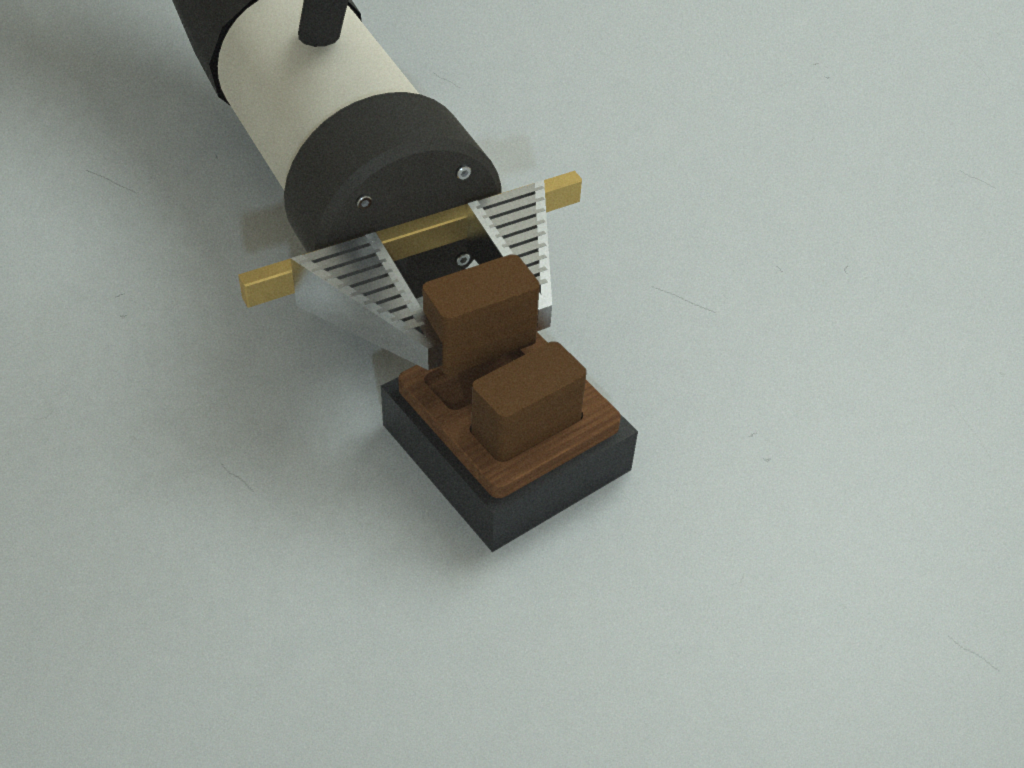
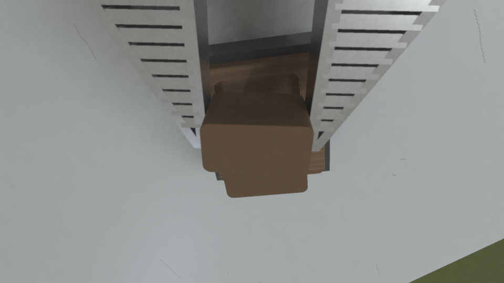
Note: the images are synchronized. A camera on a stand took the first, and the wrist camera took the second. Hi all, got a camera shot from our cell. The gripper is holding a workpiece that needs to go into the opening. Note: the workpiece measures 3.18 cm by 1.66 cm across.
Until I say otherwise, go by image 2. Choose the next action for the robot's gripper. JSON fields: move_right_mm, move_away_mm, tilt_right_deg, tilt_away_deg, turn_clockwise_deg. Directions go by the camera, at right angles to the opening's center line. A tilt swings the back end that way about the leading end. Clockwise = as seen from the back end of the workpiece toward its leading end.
{"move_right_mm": 0.1, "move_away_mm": 0.1, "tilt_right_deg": 0, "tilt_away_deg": 0, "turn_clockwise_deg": -8}
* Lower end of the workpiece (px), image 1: (480, 341)
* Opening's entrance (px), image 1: (479, 372)
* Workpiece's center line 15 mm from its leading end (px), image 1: (480, 306)
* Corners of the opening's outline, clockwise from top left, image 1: (420, 377), (505, 334), (538, 368), (452, 413)
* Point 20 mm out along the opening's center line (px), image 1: (481, 327)
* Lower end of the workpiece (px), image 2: (257, 114)
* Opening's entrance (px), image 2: (258, 99)
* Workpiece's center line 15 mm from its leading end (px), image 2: (256, 135)
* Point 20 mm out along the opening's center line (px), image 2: (257, 122)
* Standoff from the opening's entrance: 13.9 mm
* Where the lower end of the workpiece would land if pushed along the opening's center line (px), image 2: (257, 99)
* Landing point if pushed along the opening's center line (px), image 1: (479, 372)
